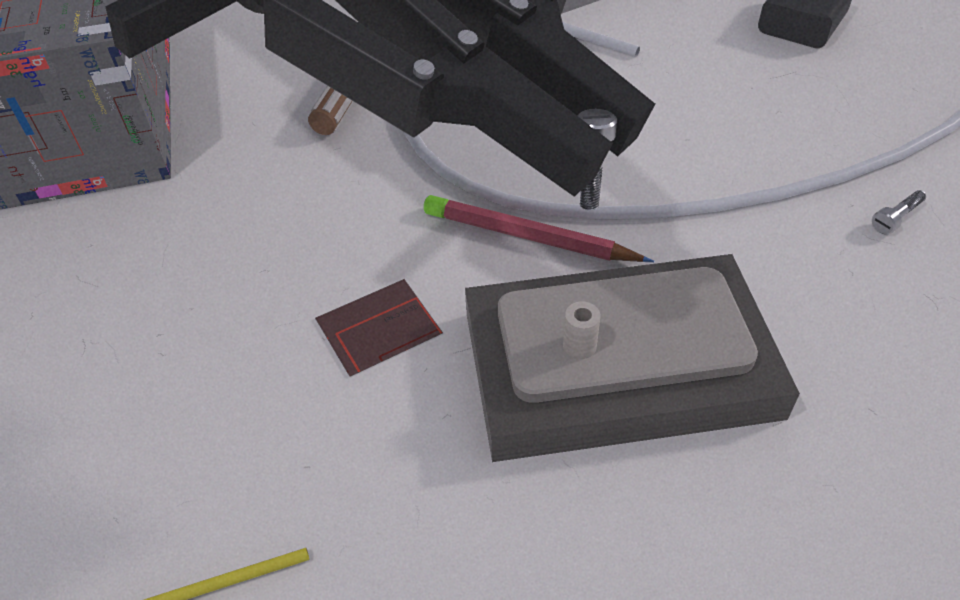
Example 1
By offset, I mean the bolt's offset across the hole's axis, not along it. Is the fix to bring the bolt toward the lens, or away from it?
Away from the lens, 2.4 mm.
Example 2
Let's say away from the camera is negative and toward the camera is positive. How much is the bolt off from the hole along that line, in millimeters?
+2.4 mm
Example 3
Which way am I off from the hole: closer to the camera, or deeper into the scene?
Closer to the camera.
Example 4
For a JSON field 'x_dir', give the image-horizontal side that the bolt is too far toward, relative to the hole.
left
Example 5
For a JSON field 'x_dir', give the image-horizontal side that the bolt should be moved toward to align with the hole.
right
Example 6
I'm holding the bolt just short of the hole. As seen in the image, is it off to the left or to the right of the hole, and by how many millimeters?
To the left, 1.1 mm
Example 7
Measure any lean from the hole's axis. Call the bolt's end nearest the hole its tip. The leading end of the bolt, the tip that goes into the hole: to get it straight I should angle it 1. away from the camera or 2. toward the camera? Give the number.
1
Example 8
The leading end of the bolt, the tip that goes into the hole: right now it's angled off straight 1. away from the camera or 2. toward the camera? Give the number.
2
